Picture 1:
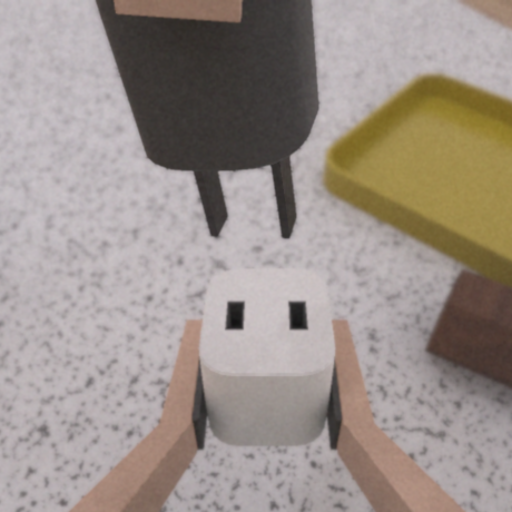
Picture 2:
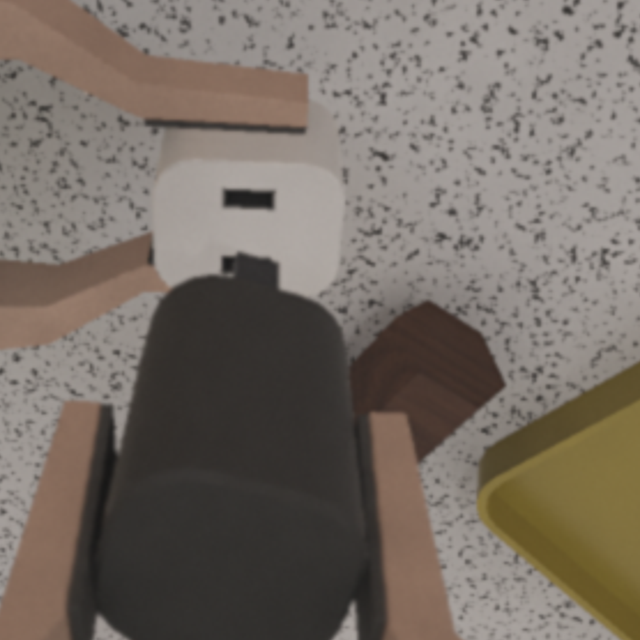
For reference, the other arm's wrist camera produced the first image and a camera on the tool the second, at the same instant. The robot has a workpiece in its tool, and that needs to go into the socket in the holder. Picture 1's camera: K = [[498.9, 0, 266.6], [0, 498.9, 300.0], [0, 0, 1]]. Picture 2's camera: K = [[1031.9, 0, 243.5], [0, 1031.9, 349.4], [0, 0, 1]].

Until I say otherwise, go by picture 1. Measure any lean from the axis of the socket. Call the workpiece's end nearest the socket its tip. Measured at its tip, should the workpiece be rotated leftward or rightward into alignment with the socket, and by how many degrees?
Leftward, 8°

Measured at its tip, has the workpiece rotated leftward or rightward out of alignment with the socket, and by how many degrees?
Rightward, 8°

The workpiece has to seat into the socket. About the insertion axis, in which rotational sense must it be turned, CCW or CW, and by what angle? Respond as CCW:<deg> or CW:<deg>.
CCW:14

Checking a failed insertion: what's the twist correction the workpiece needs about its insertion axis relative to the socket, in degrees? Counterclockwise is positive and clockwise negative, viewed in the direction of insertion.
14°

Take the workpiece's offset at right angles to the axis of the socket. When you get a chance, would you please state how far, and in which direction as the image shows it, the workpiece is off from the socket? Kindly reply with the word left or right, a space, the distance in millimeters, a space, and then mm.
left 2.1 mm

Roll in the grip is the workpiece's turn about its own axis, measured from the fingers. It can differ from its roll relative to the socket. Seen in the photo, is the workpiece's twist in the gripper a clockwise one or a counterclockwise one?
It's a clockwise twist.
